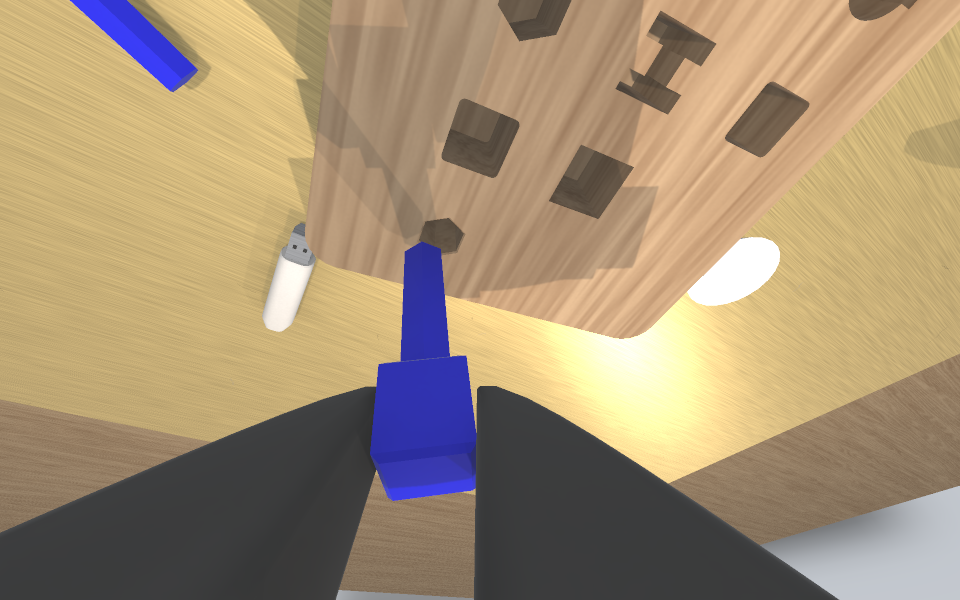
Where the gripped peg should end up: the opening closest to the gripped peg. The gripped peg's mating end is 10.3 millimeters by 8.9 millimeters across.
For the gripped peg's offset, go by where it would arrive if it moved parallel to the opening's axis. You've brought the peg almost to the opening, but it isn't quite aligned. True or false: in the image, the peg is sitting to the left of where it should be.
True

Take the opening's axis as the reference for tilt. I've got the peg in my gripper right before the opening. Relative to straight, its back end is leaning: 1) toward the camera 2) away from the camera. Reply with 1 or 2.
1

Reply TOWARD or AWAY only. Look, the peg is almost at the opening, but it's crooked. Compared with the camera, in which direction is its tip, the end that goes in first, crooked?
AWAY

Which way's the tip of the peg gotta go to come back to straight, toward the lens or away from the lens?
Toward

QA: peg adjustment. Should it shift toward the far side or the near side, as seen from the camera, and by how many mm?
Near side, 2.8 mm

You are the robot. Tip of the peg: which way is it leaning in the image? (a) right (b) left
b

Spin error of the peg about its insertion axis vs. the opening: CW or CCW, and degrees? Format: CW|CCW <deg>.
CCW 22

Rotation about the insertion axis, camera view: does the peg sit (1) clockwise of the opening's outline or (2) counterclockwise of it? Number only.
2

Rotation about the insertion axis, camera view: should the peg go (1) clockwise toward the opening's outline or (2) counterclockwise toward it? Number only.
1
